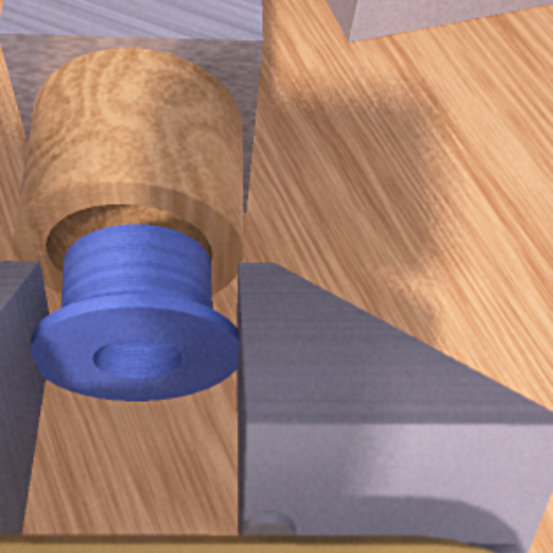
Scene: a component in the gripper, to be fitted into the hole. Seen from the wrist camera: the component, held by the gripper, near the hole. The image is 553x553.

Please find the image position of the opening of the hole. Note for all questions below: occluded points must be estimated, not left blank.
(130, 254)
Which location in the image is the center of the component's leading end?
(137, 267)
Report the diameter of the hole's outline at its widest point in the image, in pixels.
166
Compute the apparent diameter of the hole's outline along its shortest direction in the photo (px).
92
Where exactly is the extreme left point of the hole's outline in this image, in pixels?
(46, 247)
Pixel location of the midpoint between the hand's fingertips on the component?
(142, 298)
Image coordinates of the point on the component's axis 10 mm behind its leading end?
(137, 322)
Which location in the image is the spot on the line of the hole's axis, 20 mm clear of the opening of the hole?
(122, 365)
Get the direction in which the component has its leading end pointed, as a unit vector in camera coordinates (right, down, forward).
[-0.05, -0.88, 0.48]
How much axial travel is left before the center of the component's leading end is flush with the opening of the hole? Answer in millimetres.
4 mm
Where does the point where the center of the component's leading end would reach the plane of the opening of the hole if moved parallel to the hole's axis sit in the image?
(139, 247)
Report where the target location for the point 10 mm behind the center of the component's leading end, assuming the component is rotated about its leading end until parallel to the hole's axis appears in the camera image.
(134, 322)
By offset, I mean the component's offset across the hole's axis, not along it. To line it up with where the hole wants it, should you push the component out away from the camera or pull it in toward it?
Push out
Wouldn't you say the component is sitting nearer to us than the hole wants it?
Yes
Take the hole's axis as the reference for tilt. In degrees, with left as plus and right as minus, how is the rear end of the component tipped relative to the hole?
-3°
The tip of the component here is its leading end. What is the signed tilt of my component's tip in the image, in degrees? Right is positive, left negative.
-3°
